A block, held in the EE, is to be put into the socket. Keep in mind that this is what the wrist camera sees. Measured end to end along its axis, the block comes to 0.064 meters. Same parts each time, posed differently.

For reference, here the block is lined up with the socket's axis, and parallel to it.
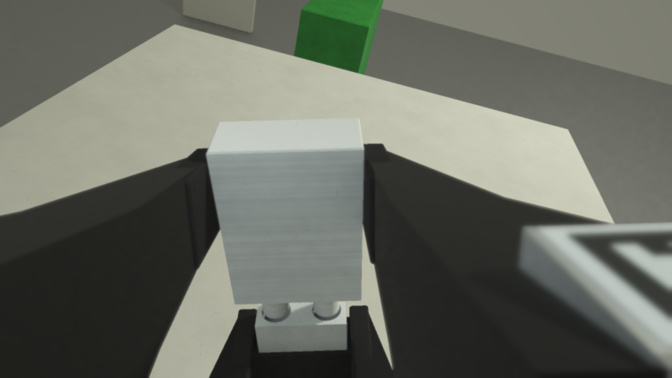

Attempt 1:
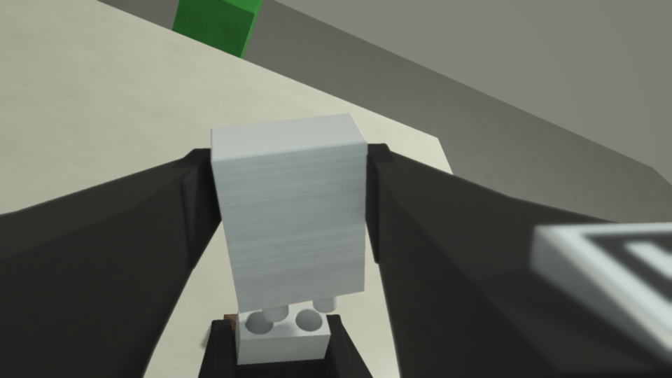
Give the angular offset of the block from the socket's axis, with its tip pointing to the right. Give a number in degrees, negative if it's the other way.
12
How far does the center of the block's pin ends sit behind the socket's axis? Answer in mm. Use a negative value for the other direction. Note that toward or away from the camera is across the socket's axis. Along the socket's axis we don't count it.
2.2
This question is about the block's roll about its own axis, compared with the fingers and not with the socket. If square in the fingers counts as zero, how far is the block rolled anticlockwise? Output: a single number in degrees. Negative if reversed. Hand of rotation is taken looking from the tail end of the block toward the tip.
11
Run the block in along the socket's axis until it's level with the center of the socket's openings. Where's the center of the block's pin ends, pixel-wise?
[298, 318]

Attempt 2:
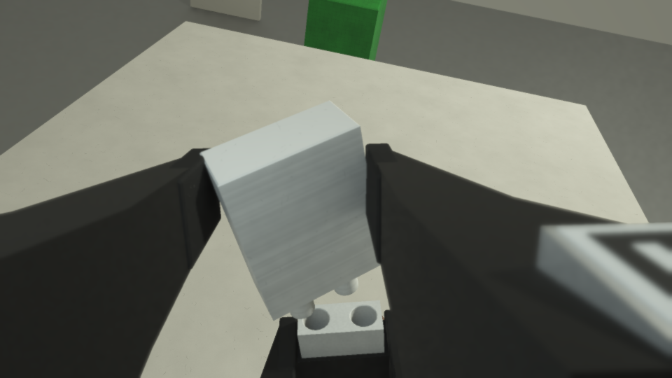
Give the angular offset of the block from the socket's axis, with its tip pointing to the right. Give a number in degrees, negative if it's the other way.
6
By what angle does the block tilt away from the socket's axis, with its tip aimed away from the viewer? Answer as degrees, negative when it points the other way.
3
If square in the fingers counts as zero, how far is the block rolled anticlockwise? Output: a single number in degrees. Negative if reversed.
26
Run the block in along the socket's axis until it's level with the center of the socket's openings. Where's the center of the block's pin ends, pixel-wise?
[327, 318]
